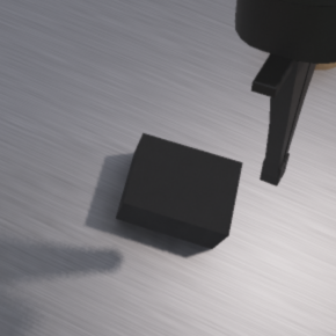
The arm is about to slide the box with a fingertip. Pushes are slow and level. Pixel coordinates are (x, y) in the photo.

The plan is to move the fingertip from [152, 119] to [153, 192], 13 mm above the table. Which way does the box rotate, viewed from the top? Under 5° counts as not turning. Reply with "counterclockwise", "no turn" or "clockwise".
counterclockwise
